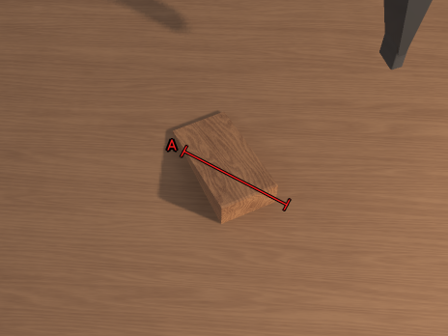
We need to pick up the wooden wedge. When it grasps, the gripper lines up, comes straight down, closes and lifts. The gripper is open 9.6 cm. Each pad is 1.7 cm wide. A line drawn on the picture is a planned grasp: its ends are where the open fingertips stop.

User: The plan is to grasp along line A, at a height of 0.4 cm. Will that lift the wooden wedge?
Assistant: No.
